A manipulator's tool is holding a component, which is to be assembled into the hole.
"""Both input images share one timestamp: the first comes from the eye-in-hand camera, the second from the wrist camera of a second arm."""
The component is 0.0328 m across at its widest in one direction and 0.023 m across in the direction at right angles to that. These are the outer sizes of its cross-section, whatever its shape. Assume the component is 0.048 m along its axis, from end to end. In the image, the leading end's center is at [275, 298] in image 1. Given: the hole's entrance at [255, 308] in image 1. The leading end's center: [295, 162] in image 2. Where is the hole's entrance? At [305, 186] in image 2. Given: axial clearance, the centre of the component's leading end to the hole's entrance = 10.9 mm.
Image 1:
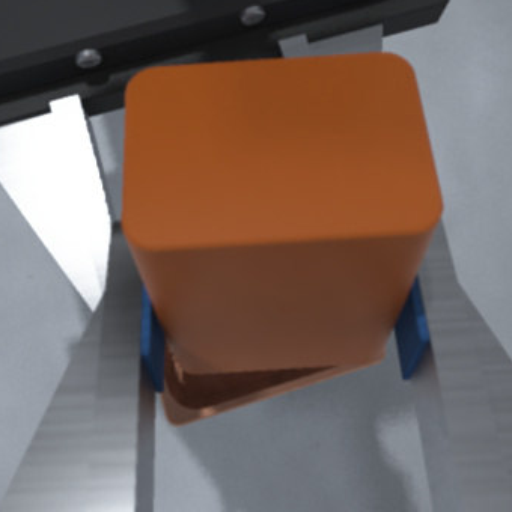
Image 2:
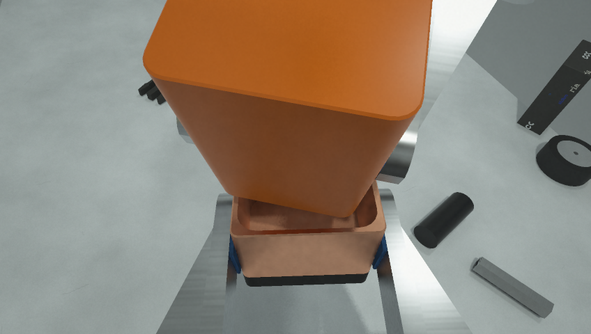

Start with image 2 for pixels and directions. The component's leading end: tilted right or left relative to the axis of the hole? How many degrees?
0°
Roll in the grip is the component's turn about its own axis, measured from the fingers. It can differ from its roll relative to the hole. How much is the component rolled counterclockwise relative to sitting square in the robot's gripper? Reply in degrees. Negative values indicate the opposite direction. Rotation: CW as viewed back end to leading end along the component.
0
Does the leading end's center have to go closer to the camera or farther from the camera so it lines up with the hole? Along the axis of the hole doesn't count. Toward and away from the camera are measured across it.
farther
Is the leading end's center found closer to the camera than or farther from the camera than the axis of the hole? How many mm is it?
closer, 1 mm
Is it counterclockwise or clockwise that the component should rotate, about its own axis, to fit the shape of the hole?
counterclockwise
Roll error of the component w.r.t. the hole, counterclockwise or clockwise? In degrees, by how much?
clockwise, 14°
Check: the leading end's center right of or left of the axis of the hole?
left
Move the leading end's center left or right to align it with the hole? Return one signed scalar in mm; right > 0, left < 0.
3
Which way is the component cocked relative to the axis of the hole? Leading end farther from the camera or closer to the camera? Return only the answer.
farther
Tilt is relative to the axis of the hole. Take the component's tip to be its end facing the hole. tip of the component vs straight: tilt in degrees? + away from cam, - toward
+18°
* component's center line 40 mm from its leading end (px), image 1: [275, 177]
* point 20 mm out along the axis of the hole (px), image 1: [264, 304]
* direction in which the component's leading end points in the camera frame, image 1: [0.05, 0.52, 0.86]
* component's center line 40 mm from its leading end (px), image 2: [294, 59]
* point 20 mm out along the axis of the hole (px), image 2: [307, 135]
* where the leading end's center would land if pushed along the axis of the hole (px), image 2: [295, 188]
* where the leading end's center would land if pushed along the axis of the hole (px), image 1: [269, 300]
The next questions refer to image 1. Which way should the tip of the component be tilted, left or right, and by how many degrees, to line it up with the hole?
Left, 5 degrees
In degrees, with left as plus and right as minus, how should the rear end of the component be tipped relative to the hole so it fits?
-5°
